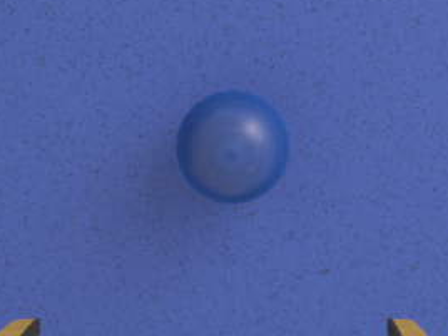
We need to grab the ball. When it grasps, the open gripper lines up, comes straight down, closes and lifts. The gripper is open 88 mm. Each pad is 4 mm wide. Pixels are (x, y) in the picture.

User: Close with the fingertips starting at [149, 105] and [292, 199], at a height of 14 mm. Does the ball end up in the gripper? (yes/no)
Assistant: yes
